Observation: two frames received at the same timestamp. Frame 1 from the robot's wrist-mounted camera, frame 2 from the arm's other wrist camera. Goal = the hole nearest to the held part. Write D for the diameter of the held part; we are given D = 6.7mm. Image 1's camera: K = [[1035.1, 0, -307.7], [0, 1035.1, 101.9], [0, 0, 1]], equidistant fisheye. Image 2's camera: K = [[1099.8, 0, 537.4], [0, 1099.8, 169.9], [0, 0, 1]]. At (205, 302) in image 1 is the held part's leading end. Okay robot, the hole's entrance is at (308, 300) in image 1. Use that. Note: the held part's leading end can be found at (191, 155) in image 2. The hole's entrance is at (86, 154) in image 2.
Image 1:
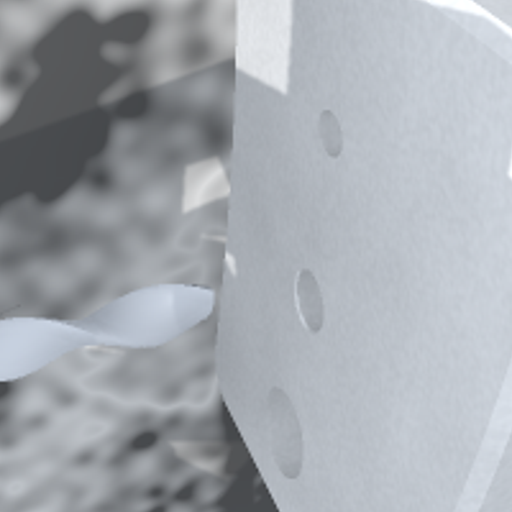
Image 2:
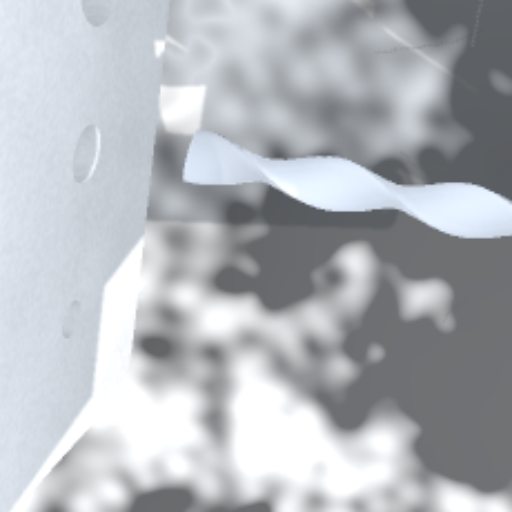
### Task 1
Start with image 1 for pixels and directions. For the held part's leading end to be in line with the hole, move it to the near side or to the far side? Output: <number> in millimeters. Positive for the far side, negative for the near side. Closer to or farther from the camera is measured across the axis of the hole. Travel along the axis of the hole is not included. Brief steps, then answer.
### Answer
Image 1: leading end at (205, 302), hole at (308, 300)
Image 2: leading end at (191, 155), hole at (86, 154)
Let g be the gap along the axis, d the offset away from image 1's camera, and s the offset downward in image 1
s ≈ -2.7 mm
In image 1 it looks 11.5 mm out along the axis: 0.91 g + 0.42 d + 0.01 s = 11.5
In image 2 it looks -2.4 mm across the axis (down is positive): -0.88 d - 0.47 s = -2.4
Solving: g = 10.7 mm, d = 4.2 mm
Answer: -4.2

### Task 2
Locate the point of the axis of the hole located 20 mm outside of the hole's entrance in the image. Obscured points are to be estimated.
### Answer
(144, 342)

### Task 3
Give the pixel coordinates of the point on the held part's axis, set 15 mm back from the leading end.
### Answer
(81, 333)

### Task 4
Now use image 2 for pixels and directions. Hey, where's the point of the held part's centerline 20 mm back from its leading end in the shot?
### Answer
(350, 187)

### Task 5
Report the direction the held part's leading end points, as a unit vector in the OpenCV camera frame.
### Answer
[-0.98, -0.20, 0.00]

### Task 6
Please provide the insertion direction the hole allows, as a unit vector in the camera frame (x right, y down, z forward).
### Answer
[-0.98, -0.19, -0.02]

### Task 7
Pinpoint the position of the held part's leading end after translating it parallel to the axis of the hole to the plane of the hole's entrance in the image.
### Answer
(104, 138)

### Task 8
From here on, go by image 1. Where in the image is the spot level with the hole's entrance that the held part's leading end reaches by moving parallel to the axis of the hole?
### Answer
(289, 281)
